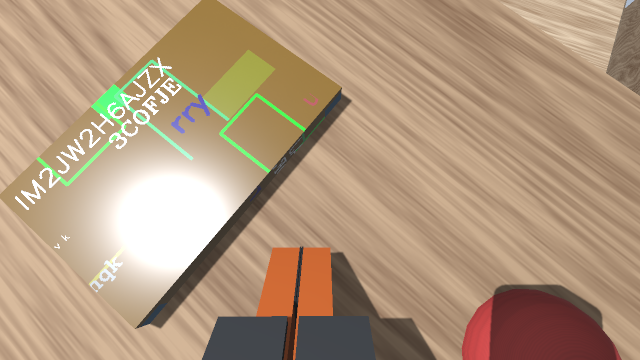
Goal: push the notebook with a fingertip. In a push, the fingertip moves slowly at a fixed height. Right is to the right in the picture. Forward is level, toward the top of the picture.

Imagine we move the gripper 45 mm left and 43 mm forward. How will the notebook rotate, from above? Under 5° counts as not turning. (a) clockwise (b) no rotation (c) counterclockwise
b
